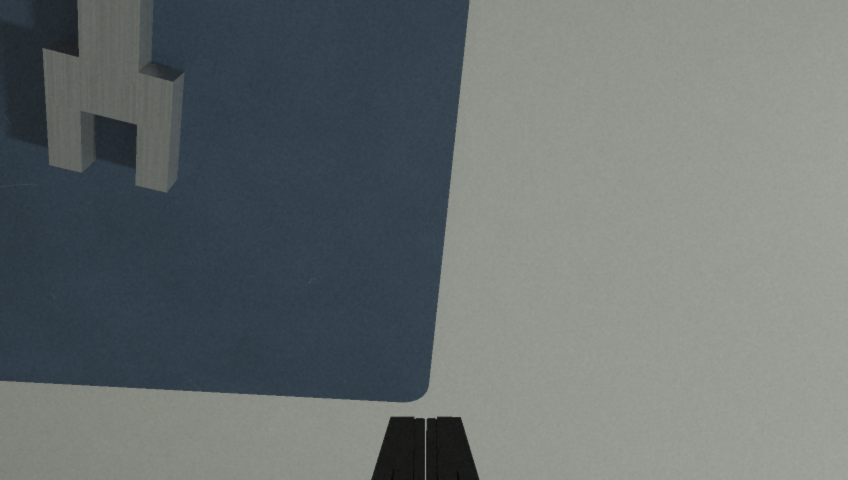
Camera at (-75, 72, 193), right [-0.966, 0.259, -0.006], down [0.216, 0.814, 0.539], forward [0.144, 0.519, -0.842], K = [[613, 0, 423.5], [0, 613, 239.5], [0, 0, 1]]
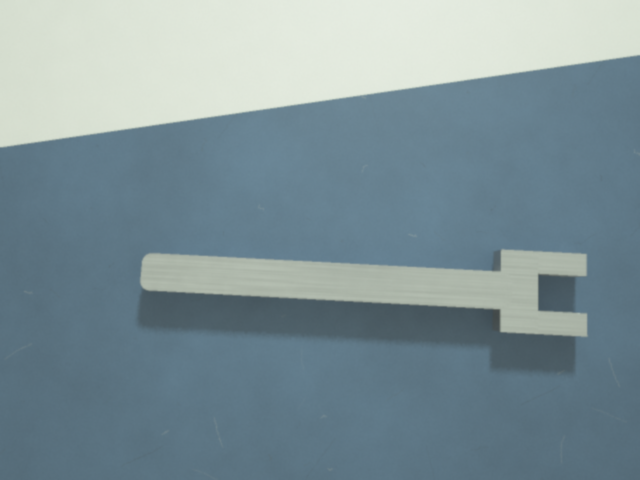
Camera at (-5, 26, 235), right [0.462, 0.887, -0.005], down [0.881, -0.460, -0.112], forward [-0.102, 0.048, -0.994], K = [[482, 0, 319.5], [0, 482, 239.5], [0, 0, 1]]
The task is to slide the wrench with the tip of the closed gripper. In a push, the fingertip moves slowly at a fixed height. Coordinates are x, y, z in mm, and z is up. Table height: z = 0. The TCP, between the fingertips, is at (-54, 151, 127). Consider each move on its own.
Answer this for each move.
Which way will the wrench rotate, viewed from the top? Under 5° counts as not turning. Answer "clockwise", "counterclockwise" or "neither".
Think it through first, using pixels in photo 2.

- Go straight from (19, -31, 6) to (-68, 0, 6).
Center of mass: (382, 284)
Path: (236, 399) to (213, 202)
Looking along the push, its line passes 75 mm left of the center of mass.
Pushing on the left turns it clockwise.
Answer: clockwise

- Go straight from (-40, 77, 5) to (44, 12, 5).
Center of mass: (382, 284)
Path: (381, 181) to (343, 403)
Looking along the push, its line passes 9 mm right of the center of mass.
Pushing on the right turns it counterclockwise.
Answer: counterclockwise

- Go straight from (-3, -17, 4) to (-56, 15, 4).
Center of mass: (382, 284)
Path: (243, 340) to (252, 212)
Looking along the push, its line passes 64 mm left of the center of mass.
Pushing on the left turns it clockwise.
Answer: clockwise
